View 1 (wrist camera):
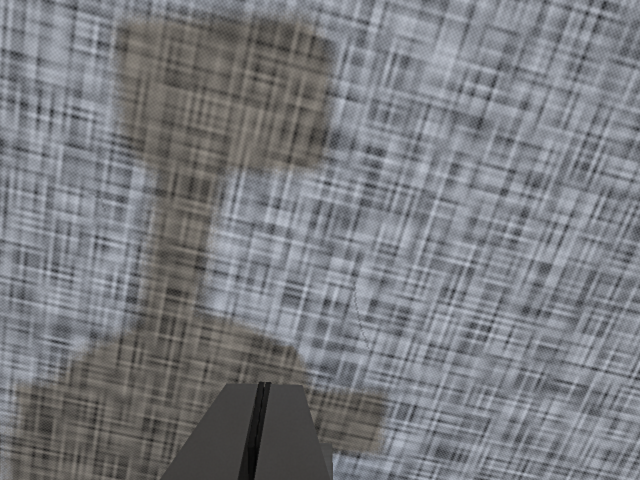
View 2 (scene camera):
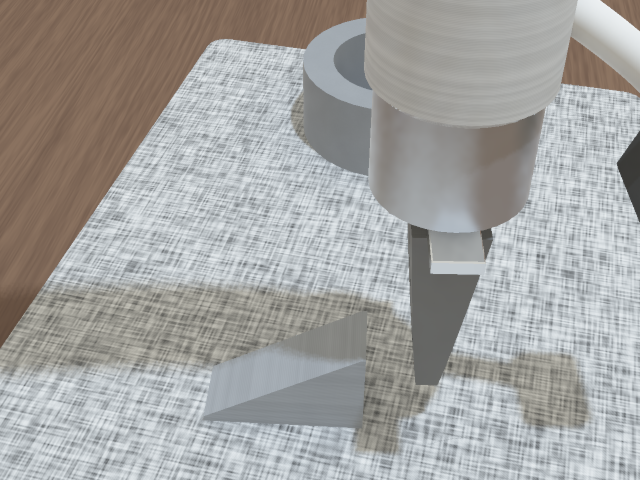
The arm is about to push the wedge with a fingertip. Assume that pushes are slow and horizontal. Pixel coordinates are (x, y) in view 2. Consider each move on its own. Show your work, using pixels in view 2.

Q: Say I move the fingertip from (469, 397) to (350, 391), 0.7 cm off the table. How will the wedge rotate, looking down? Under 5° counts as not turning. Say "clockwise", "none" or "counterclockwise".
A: Center of mass: (308, 377)
The line of the push goes through the center of mass.
That leaves almost no lever to turn it.
Answer: none

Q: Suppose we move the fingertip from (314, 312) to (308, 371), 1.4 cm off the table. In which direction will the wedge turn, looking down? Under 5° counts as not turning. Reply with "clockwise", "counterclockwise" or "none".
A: Center of mass: (308, 377)
The line of the push goes through the center of mass.
That leaves almost no lever to turn it.
Answer: none

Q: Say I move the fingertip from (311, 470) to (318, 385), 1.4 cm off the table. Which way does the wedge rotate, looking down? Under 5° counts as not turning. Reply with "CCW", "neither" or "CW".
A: Center of mass: (308, 377)
Looking along the push, its line passes 0.5 cm right of the center of mass.
Pushing on the right turns it counterclockwise.
Answer: CCW

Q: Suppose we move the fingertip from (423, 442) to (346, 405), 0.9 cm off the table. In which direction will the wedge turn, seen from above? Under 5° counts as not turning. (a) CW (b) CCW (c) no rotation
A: Center of mass: (308, 377)
The line of the push goes through the center of mass.
That leaves almost no lever to turn it.
Answer: c

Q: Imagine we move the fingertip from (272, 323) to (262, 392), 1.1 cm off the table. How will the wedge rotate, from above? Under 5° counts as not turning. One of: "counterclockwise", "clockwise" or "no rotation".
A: Center of mass: (308, 377)
Looking along the push, its line passes 2.0 cm right of the center of mass.
Pushing on the right turns it counterclockwise.
Answer: counterclockwise
